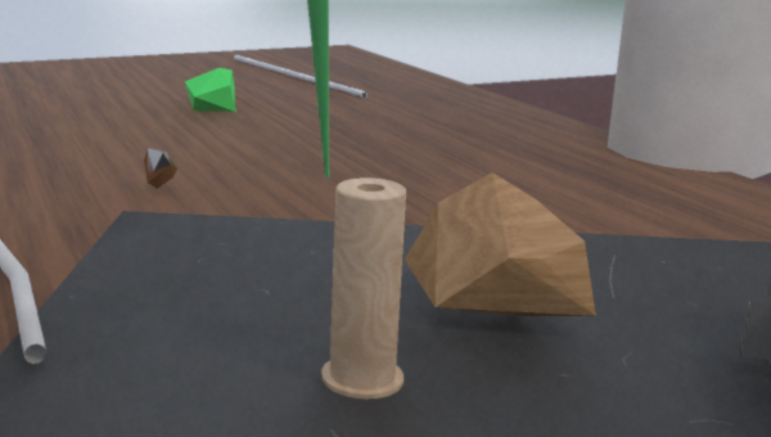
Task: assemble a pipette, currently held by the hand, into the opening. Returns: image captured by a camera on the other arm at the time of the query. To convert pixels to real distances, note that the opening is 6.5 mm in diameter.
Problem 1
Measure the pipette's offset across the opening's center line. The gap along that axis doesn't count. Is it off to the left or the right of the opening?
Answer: left
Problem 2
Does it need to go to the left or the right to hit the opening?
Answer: right
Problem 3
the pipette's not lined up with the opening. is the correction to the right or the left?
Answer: to the right
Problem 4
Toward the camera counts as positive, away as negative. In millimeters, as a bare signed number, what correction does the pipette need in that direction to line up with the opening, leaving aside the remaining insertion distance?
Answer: 1.6
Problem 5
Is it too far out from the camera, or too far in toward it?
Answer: Too far out from the camera, 1.6 mm.
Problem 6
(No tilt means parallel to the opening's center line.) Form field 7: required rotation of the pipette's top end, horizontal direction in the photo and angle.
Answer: Right, 3.9°
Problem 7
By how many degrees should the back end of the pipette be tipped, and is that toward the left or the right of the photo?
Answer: 3.9°, toward the right.
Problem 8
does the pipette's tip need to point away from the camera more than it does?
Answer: no
